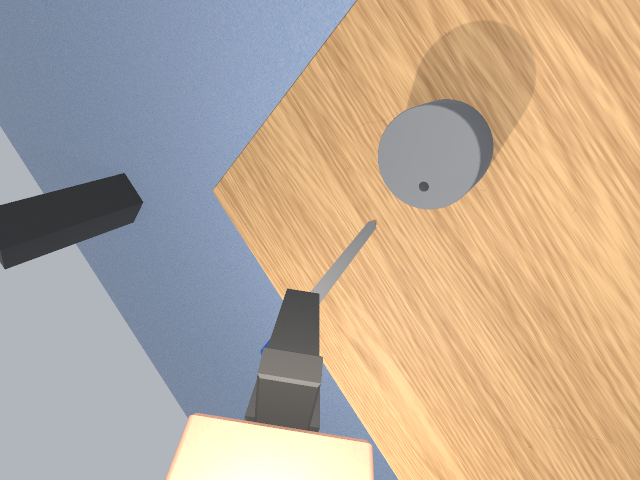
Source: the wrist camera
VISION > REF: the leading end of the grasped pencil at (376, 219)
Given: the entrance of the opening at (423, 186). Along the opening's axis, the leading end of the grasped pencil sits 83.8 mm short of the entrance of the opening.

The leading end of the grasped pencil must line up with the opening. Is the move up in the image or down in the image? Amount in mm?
down, 0.2 mm
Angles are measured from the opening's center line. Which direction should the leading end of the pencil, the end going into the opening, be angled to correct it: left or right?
right
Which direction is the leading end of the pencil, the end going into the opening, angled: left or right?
left
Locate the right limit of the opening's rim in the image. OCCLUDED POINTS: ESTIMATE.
(428, 187)
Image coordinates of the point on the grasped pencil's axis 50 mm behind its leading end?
(352, 250)
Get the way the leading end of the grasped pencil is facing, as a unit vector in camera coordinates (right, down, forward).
[0.44, -0.41, 0.80]
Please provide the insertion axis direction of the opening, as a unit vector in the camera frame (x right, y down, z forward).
[0.61, -0.39, 0.69]
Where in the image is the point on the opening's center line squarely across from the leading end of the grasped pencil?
(377, 220)
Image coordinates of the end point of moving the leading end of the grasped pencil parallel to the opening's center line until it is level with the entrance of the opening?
(422, 186)
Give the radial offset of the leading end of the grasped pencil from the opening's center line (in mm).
1.2 mm
